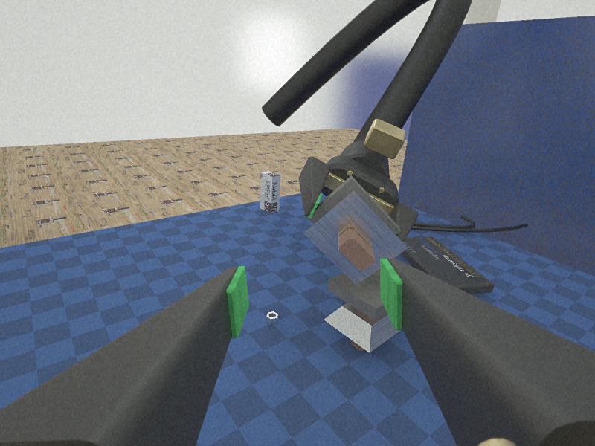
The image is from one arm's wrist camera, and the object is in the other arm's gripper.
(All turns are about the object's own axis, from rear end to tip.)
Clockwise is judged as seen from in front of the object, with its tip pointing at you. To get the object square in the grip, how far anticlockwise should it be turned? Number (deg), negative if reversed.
+20
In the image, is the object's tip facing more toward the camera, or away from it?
toward
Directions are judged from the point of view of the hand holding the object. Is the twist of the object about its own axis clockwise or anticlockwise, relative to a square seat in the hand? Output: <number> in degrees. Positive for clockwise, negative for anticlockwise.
-20
